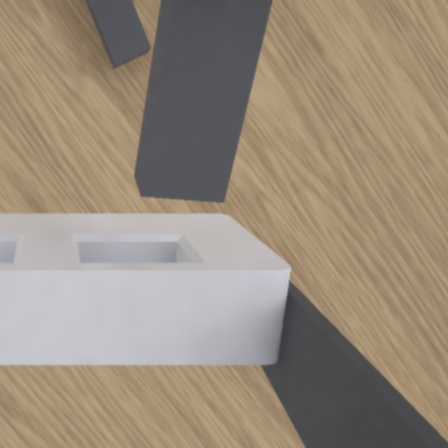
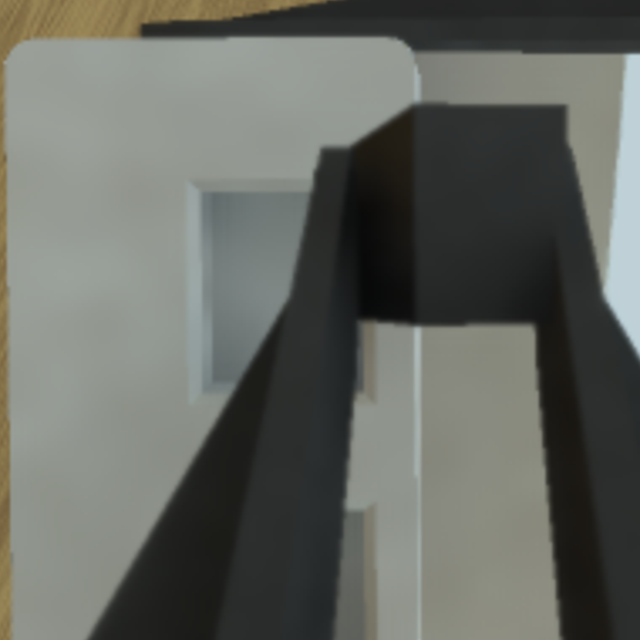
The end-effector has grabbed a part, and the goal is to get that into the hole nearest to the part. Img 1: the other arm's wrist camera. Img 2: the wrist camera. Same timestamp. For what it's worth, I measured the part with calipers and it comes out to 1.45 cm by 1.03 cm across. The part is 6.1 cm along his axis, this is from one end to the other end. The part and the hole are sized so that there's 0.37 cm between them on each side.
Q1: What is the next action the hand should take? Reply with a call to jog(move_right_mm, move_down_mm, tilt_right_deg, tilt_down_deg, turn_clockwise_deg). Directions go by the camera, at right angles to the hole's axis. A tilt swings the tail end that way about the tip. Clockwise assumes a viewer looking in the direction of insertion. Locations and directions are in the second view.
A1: jog(-9.8, 6.1, -11, 4, 0)

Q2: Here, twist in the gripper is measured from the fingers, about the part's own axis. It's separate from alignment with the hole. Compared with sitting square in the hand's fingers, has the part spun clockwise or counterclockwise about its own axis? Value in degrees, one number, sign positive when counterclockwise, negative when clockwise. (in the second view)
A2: 0.4
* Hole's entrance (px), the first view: (132, 247)
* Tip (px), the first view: (177, 188)
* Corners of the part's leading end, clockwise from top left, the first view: (133, 175), (210, 181), (224, 203), (140, 196)
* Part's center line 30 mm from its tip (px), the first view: (212, 7)
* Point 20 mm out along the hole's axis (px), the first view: (137, 147)
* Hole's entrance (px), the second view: (281, 292)
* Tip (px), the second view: (365, 242)
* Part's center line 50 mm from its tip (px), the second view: (461, 221)
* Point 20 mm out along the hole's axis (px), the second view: (261, 308)
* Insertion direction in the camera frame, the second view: [0.02, -0.04, 1.00]
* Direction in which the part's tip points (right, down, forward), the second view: [-0.17, 0.03, 0.99]
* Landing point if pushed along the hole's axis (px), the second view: (371, 237)
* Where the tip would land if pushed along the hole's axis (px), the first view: (171, 262)

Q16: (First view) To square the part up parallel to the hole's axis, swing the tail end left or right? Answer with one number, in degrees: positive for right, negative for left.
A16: -6.2
